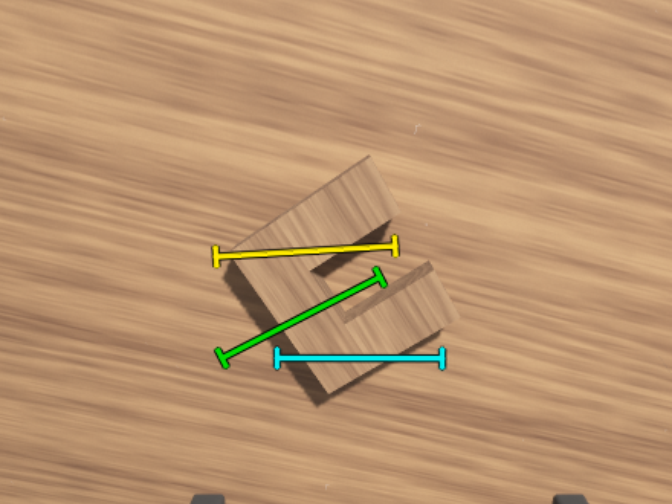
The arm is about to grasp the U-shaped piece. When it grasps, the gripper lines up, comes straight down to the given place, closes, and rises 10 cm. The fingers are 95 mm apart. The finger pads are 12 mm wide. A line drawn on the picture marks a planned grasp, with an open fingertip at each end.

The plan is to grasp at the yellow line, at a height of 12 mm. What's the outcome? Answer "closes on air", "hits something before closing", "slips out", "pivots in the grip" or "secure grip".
secure grip
